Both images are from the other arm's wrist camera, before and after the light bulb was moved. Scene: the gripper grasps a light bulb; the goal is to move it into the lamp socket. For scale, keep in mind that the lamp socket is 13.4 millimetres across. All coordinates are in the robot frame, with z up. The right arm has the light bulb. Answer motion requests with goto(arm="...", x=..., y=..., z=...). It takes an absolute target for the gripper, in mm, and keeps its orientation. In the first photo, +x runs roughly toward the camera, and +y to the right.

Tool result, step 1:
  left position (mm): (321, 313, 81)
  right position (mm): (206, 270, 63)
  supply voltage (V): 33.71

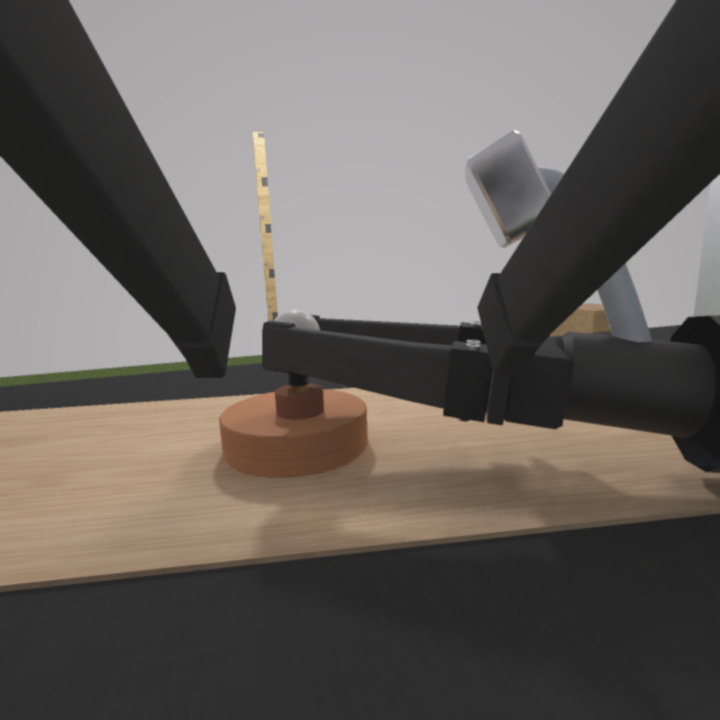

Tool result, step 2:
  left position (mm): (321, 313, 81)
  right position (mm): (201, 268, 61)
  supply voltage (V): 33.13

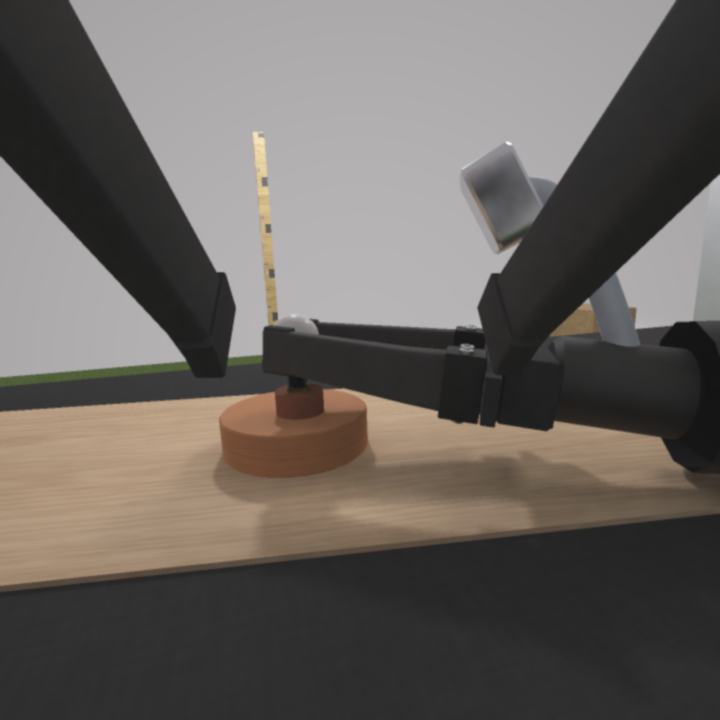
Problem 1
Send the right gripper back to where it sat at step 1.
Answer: goto(arm="right", x=206, y=270, z=63)
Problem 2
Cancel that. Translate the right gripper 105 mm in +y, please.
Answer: goto(arm="right", x=201, y=373, z=61)
